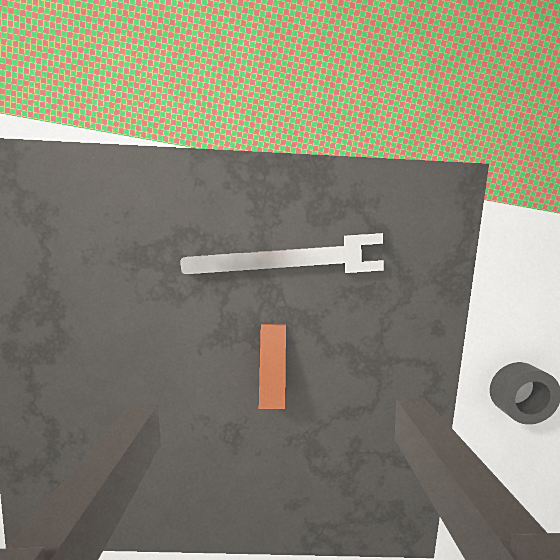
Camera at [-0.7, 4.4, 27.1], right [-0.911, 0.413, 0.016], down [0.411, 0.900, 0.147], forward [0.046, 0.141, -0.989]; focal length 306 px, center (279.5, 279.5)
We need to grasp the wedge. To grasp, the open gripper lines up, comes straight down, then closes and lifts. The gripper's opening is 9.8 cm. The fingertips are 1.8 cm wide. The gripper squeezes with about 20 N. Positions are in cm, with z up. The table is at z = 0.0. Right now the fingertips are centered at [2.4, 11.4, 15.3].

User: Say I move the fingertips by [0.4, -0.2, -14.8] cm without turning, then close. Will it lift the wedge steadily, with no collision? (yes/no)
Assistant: no
